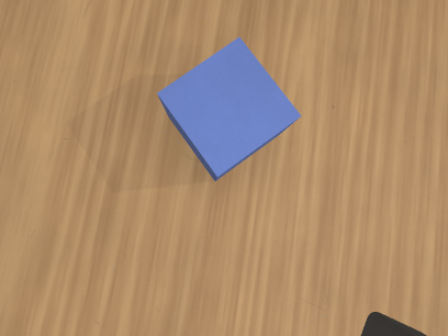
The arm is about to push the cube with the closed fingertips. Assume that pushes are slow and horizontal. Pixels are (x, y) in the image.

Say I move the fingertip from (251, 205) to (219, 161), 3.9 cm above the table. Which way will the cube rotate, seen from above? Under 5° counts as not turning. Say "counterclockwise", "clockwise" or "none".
clockwise
